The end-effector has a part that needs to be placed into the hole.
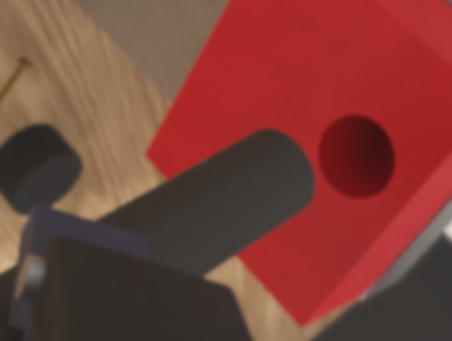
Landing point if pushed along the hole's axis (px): (352, 146)
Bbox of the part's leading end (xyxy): [258, 135, 312, 198]
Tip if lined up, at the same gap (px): (287, 179)
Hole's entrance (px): (355, 157)
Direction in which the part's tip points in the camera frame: [0.73, -0.41, 0.55]
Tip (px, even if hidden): (284, 167)
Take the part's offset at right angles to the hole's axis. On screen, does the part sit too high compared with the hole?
Yes
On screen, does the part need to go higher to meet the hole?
No
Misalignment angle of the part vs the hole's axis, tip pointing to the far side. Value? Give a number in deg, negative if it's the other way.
-10
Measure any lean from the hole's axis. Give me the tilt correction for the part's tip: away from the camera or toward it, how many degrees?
Away from the camera, 10°
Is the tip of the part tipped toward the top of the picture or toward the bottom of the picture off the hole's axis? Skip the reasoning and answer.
Up
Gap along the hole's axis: 22.9 mm
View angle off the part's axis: 47 deg
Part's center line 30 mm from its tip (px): (163, 240)
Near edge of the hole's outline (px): (392, 145)
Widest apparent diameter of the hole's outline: 86 px
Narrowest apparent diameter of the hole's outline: 75 px
